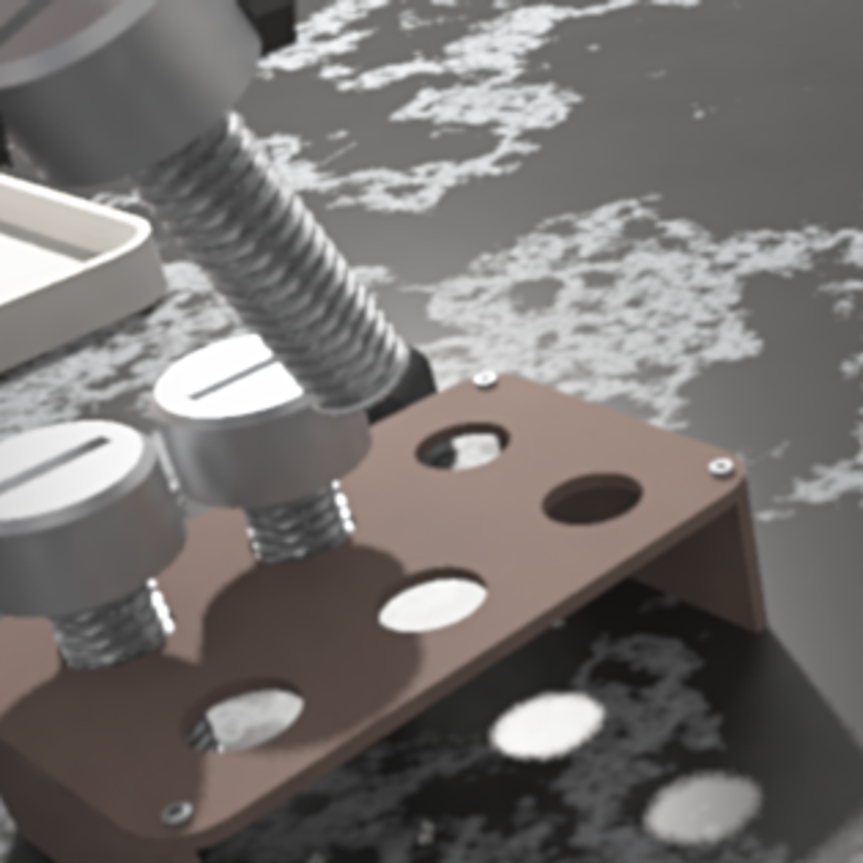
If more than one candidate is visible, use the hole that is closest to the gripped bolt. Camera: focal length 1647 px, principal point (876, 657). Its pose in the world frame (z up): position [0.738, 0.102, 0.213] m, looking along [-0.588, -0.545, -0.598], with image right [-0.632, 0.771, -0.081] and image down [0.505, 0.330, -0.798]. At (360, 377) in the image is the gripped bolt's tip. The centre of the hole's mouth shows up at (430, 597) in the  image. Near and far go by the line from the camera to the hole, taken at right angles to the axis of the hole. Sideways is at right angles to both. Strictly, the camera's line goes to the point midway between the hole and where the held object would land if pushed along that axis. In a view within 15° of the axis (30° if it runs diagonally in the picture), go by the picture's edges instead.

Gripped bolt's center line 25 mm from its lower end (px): (256, 243)
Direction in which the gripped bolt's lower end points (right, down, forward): [0.29, 0.56, 0.77]

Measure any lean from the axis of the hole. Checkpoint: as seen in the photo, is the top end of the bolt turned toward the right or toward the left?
left

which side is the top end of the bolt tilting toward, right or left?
left

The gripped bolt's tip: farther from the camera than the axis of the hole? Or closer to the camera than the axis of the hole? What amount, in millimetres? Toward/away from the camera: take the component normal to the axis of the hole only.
0 mm

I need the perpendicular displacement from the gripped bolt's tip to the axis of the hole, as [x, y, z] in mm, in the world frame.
[-0.4, 0.7, 0.0]

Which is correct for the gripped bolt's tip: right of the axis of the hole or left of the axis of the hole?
Left

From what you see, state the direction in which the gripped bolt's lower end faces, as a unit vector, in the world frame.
[-0.36, -0.01, -0.93]
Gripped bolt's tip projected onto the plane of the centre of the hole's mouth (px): (425, 597)

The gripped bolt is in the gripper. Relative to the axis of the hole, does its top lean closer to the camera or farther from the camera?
Closer
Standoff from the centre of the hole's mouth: 38 mm
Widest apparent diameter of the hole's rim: 114 px
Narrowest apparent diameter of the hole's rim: 59 px
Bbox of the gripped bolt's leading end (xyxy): [314, 340, 406, 416]

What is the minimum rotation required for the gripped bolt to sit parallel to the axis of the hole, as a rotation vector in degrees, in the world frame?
[1, -21, 0]
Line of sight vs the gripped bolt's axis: 57 degrees
